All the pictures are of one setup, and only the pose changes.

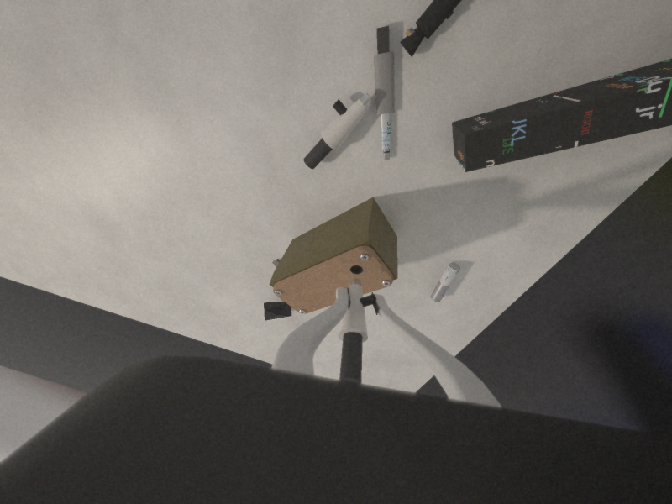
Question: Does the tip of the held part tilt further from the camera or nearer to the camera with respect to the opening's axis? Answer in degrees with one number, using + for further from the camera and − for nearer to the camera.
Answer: 0

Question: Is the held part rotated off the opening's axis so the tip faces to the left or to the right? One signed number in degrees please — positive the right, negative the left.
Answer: 0

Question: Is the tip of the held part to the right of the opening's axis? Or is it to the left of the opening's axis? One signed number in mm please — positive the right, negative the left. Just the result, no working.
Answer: 0.0
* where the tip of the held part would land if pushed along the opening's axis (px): (356, 269)
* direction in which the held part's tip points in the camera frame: [0.10, -0.69, 0.72]

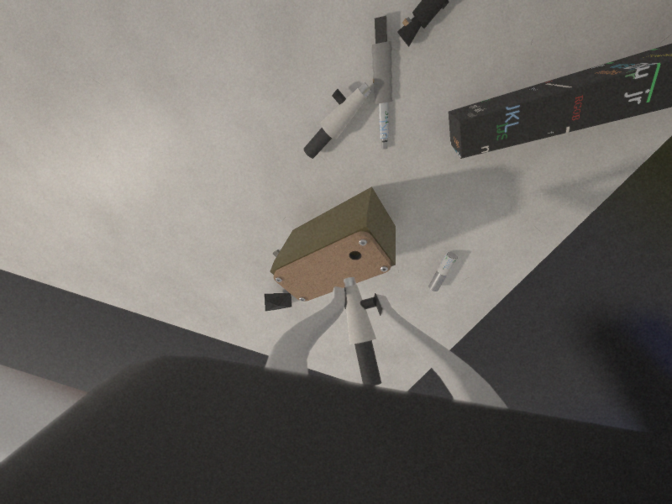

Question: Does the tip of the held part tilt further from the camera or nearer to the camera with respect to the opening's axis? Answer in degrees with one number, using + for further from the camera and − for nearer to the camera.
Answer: -30

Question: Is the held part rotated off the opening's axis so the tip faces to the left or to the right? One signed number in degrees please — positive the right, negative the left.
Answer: -17

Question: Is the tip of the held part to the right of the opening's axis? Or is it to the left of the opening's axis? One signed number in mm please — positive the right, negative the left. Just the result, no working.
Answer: -3.0
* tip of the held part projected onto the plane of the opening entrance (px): (351, 254)
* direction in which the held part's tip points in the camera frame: [-0.20, -0.94, 0.29]

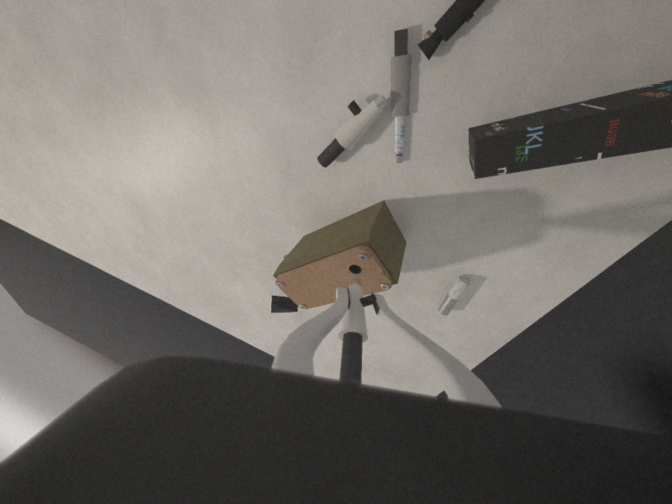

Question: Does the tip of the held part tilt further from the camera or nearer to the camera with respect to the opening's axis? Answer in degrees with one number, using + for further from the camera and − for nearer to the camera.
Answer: 0

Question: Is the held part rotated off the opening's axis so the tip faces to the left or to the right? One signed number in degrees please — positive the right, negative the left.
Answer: -9

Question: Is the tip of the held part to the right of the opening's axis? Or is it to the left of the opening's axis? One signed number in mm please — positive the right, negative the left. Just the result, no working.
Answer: 2.5
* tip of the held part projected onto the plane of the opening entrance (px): (358, 271)
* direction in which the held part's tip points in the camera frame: [0.10, -0.69, 0.72]

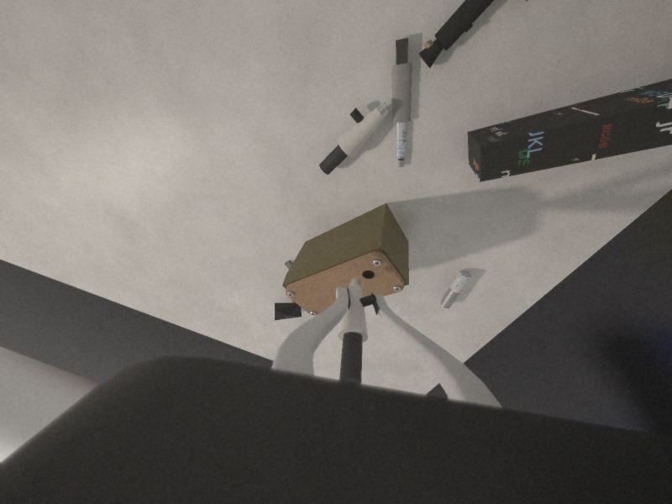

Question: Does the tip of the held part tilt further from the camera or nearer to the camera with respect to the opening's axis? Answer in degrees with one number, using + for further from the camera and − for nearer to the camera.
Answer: 0

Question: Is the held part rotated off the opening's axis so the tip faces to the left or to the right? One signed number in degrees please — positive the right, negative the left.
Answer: -2

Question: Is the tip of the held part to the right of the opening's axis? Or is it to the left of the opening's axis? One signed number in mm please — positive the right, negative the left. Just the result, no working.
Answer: -8.0
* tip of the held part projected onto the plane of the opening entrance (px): (357, 268)
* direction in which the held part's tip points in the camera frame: [0.10, -0.69, 0.72]

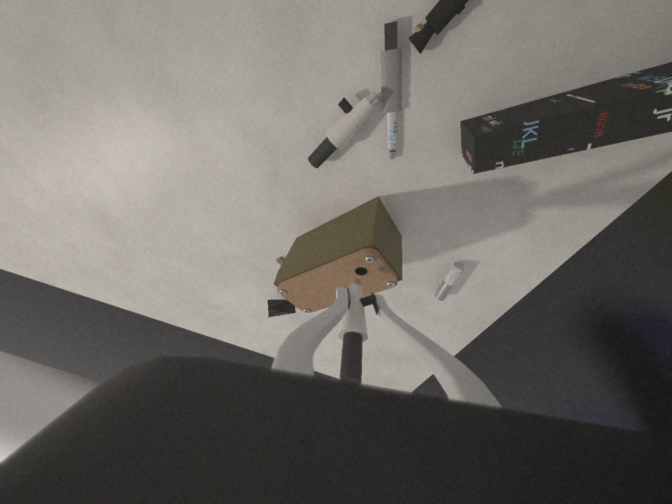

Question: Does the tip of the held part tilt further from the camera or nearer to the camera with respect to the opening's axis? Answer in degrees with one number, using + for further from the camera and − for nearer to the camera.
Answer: 2

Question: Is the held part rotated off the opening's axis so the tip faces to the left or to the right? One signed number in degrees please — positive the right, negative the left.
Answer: -1

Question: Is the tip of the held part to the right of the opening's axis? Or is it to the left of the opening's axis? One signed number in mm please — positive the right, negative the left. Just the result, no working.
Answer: -3.2
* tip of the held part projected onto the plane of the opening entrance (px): (356, 270)
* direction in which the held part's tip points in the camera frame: [0.10, -0.68, 0.72]

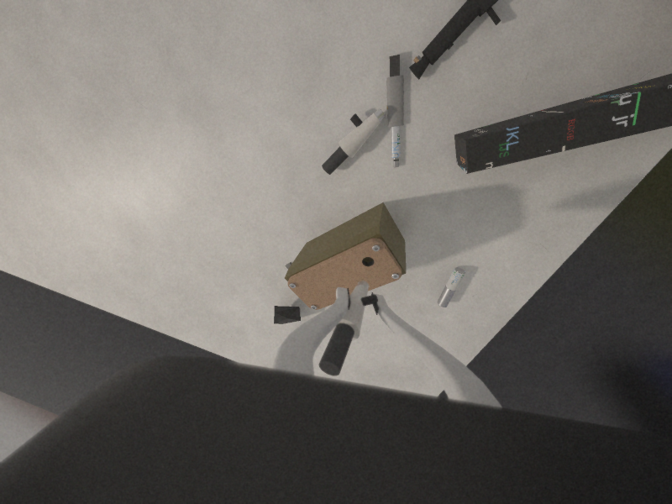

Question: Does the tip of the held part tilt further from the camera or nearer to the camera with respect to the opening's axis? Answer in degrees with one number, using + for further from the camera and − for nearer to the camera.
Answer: 3

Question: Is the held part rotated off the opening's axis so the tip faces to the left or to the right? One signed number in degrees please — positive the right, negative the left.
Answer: 12

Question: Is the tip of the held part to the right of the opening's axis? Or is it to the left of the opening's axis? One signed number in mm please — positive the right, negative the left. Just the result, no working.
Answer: -2.2
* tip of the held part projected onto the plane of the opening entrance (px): (365, 260)
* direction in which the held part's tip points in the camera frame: [0.34, -0.53, 0.78]
